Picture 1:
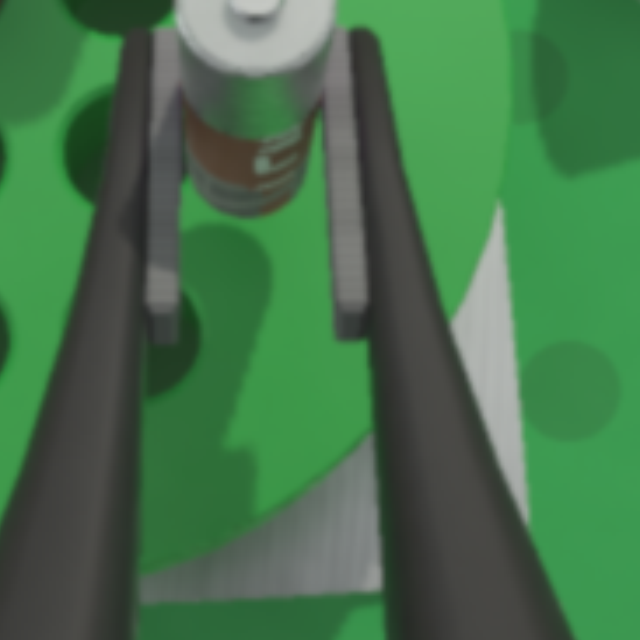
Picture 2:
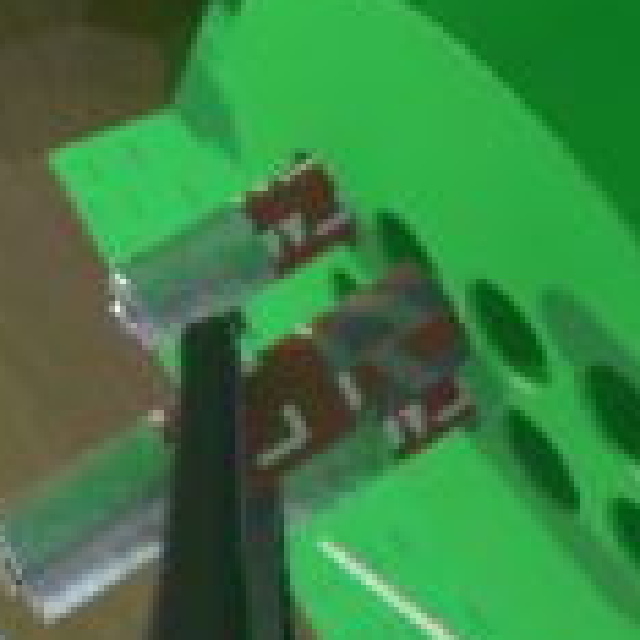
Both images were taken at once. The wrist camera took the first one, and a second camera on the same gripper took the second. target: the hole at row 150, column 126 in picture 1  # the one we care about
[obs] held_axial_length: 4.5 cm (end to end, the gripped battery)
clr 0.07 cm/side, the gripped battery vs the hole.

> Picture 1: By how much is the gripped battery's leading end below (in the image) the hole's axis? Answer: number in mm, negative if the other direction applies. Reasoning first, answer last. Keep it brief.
Leading end at [247, 161], hole at [126, 150]
Gap along the axis ≈ 8.1 mm
Pushed straight in, it lands at [246, 182]
Its miss has a component of 32.9 px down in the image
Scale that way ≈ 10.57 px/mm
Offset = 32.9 / 10.57 = 3.1 mm
=> 3.1

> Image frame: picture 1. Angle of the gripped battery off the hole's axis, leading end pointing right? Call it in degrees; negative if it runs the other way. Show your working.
Leading end at [247, 161]
30 mm back along its center line: [253, 61]
If it were straight, that would be at [253, 61]
The difference has a component of 0.0 px right
At about 14.06 px/mm, that's 0.0 / 14.06 = 0.0 mm
Its tail end leans asin(0.0 / 30) = 0° that way
=> 0
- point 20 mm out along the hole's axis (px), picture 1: [114, 90]
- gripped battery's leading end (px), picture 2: [437, 311]
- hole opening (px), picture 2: [506, 337]
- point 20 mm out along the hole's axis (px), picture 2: [336, 442]
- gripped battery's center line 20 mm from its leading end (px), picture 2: [252, 424]
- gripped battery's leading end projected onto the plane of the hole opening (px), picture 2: [509, 267]
